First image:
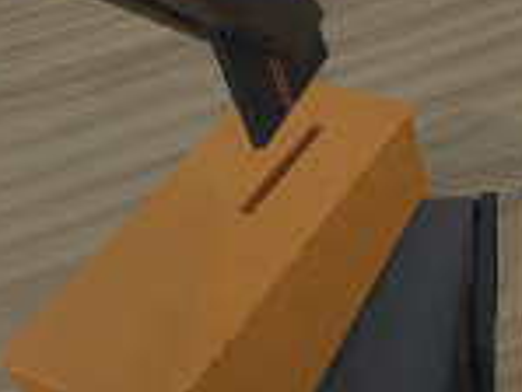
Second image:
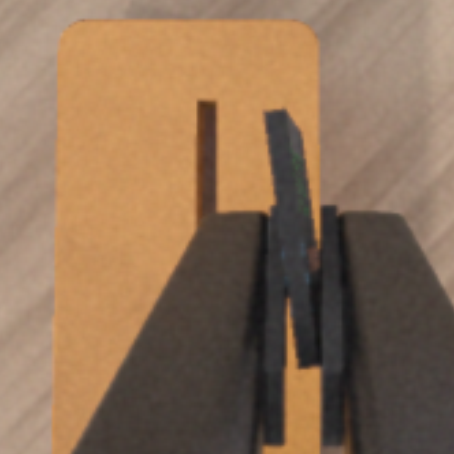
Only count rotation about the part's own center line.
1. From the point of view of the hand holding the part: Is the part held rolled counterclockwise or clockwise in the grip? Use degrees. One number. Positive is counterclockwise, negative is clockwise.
8
